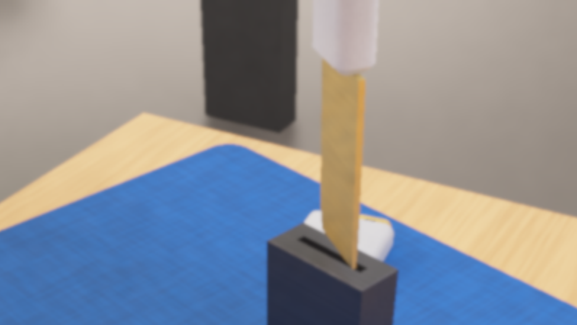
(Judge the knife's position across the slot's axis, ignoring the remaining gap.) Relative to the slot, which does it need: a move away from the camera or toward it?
away
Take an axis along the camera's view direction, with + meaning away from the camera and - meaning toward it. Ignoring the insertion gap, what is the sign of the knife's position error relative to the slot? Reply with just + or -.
-
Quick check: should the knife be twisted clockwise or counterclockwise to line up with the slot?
counterclockwise
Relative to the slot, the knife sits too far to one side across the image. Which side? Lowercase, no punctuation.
right
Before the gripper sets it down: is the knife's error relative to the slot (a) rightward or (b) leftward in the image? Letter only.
a
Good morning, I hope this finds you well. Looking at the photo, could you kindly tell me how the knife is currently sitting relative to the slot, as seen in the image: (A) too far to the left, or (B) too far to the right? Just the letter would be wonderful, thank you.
B
